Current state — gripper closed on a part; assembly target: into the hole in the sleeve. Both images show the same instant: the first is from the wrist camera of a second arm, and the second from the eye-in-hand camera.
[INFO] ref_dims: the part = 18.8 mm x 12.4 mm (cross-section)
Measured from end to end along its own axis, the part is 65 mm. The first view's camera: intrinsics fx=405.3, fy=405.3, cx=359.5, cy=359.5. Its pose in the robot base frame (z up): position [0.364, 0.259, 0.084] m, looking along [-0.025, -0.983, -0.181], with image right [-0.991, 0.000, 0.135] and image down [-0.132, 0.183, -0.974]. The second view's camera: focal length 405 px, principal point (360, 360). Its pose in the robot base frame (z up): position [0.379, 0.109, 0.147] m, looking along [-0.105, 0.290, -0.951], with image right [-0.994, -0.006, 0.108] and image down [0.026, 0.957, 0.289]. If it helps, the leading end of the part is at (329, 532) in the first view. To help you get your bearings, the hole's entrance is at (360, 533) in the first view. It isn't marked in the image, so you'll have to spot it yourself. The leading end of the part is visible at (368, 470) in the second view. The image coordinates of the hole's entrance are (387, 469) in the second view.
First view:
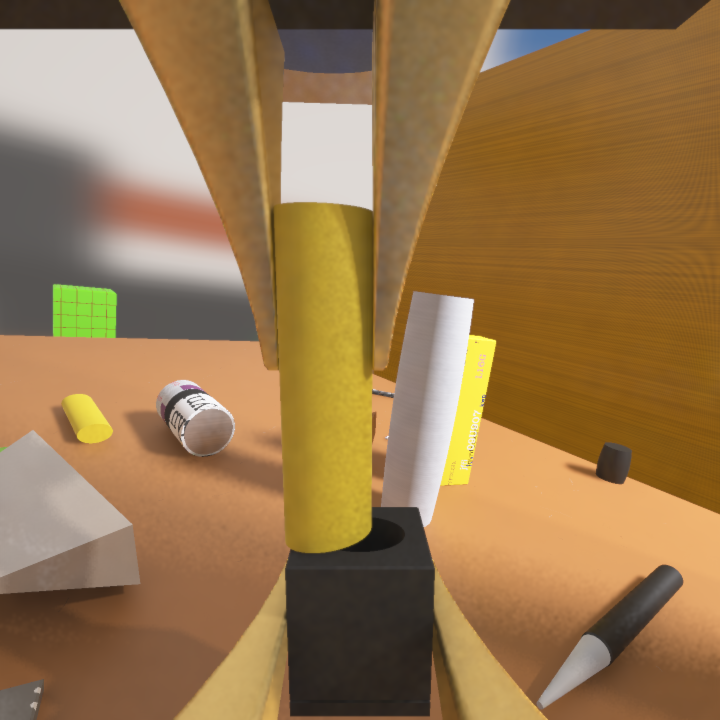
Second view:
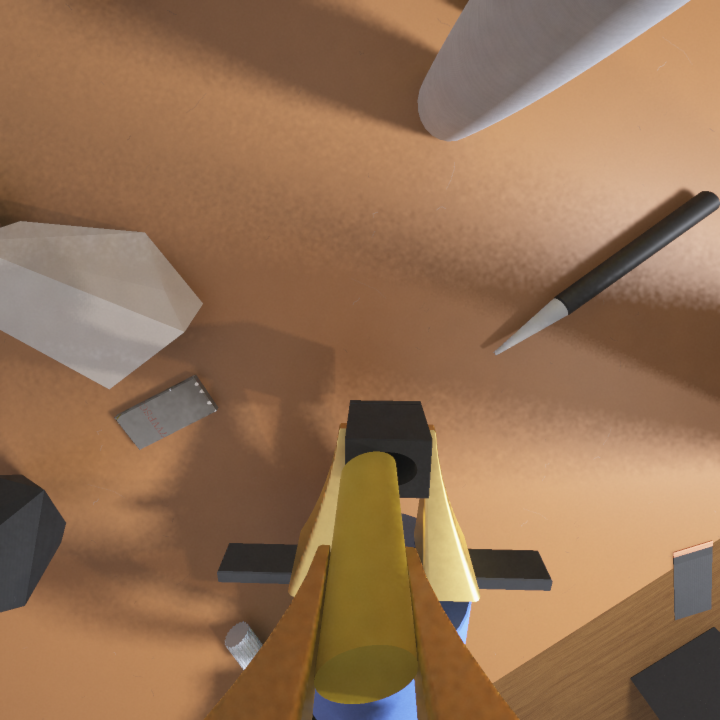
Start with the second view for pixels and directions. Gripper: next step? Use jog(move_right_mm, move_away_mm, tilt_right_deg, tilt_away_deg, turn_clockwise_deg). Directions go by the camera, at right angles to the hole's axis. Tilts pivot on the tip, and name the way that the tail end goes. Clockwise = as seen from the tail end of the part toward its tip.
jog(6.4, 0.1, 0, 0, 25)
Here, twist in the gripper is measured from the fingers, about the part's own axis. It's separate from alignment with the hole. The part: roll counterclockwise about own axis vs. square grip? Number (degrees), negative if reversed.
+25
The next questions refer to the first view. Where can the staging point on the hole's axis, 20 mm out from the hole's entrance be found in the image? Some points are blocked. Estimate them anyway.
(360, 443)
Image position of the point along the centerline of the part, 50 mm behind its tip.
(326, 290)
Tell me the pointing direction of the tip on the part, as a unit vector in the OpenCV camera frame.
[0.00, 0.99, 0.17]
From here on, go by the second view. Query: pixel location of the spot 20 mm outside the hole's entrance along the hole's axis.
(390, 508)
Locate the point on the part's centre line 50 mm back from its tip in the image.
(366, 602)
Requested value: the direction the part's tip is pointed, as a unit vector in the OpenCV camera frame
[0.03, -0.28, 0.96]
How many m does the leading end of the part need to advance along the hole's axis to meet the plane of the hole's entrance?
0.0004 m
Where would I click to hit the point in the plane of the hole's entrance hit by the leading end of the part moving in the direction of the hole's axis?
(368, 469)
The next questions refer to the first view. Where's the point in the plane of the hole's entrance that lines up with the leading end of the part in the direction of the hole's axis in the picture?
(329, 533)
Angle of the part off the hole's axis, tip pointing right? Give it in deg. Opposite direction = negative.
0
